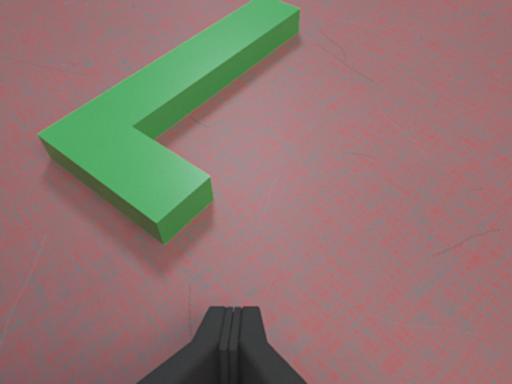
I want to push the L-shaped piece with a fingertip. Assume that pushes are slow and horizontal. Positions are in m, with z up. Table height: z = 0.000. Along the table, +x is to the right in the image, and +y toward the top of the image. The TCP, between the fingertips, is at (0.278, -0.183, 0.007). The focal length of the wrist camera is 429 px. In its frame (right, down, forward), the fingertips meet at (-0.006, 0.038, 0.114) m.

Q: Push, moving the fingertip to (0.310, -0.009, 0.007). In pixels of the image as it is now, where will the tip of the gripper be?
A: (306, 4)

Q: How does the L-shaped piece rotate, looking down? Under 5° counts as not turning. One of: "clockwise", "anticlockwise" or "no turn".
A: no turn

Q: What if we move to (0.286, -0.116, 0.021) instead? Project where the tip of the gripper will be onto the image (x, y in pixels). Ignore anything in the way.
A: (263, 123)
